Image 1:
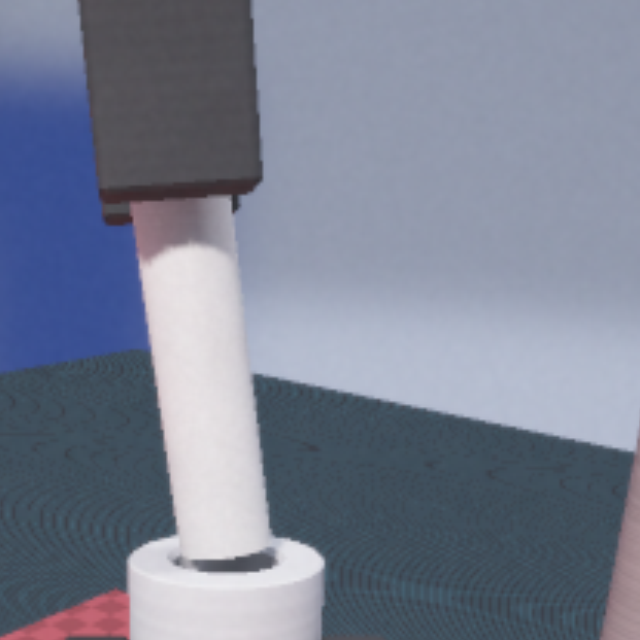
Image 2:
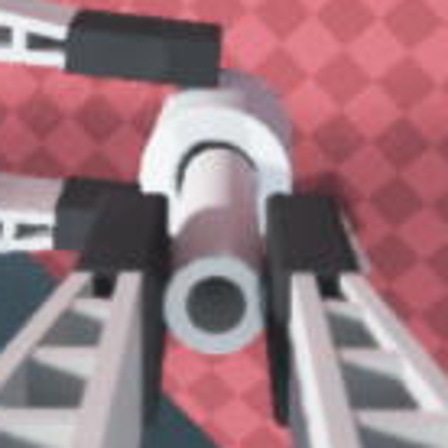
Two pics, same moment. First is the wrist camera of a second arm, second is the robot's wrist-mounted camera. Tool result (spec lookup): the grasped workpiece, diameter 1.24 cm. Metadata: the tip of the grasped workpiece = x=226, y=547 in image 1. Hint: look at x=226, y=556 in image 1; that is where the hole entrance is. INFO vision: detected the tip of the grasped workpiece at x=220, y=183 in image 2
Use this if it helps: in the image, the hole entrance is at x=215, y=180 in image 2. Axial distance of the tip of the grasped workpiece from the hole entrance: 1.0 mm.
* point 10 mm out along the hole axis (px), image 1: x=226, y=483
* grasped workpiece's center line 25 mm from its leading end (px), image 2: x=218, y=222
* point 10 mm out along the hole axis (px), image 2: x=211, y=202
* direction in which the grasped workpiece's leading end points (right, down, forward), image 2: [-0.01, -0.18, 0.98]
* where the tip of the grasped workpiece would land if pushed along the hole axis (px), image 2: x=220, y=180
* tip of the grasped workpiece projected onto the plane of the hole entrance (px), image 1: x=226, y=554
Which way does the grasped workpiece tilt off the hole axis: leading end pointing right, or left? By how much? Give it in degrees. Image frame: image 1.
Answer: 8° right
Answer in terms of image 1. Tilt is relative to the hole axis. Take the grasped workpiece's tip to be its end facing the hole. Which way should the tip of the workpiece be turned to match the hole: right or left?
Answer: Left
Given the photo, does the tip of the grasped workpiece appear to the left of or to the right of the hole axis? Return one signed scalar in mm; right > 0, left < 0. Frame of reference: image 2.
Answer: 0.8
